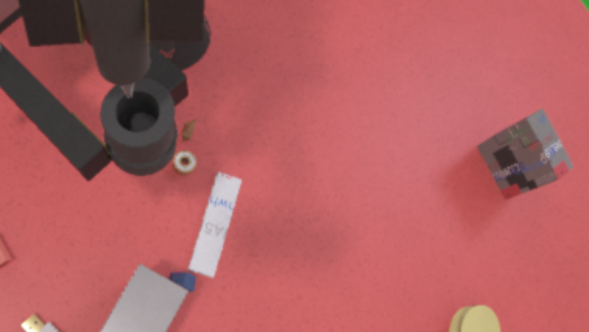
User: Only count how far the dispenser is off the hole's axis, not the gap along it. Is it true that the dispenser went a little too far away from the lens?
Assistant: Yes
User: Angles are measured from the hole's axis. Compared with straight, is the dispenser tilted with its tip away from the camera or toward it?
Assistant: It's tilted with its tip toward the camera.
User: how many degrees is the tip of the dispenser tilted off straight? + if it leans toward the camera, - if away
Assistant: +3°
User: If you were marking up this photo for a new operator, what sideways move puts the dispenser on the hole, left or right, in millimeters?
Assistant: Right, 2.0 mm
